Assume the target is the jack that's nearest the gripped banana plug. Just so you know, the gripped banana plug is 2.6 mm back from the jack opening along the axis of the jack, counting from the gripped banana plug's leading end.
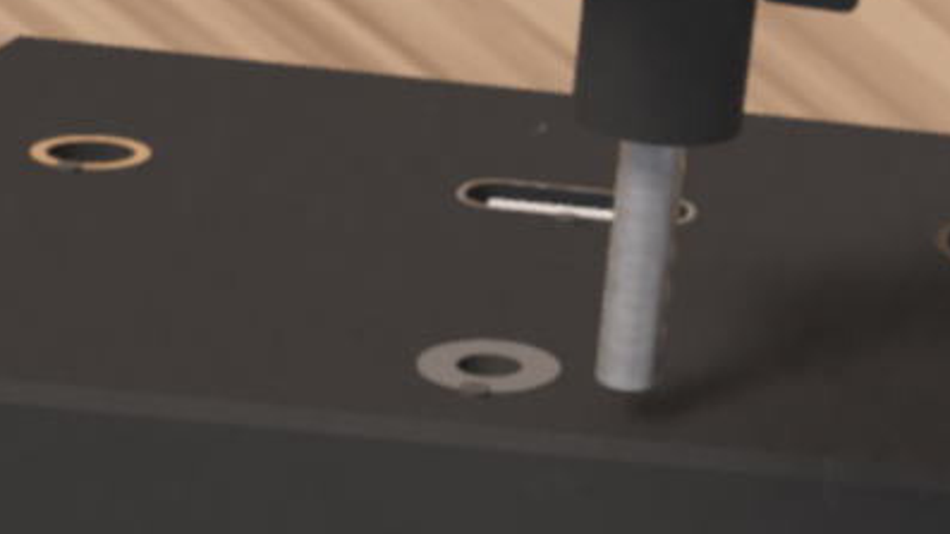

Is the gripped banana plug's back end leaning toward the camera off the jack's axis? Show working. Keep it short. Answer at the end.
Tip at (626, 386)
20 mm back along its center line: (660, 88)
If it were straight, that would be at (651, 84)
The difference has a component of 3.3 px toward the camera
At about 4.11 px/mm, that's 3.3 / 4.11 = 0.8 mm
Its back end leans asin(0.8 / 20) = 2° that way, so its tip points away from the camera
Answer: Yes
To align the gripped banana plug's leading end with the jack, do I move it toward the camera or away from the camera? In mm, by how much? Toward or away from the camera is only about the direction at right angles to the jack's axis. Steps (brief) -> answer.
Tip at (626, 386), jack at (489, 365)
Gap along the axis ≈ 2.6 mm
Pushed straight in, it lands at (623, 423)
Its miss has a component of 51.7 px toward the camera
Scale that way ≈ 5.73 px/mm
Offset = 51.7 / 5.73 = 9.0 mm
Answer: 9.0 mm away
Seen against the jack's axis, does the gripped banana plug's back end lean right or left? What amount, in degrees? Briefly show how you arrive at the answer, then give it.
Tip at (626, 386)
20 mm back along its center line: (660, 88)
If it were straight, that would be at (651, 84)
The difference has a component of 8.5 px right
At about 16.39 px/mm, that's 8.5 / 16.39 = 0.5 mm
Its back end leans asin(0.5 / 20) = 1° that way, so its tip points left
Answer: 1° right
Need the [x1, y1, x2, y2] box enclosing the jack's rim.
[455, 354, 522, 377]
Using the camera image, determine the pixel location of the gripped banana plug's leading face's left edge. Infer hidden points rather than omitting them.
(604, 384)
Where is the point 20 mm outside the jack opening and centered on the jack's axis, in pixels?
(509, 77)
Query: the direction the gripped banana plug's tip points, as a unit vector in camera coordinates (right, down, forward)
[-0.15, 0.95, 0.26]
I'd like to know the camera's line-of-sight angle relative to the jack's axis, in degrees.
69
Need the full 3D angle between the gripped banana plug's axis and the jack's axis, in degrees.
3
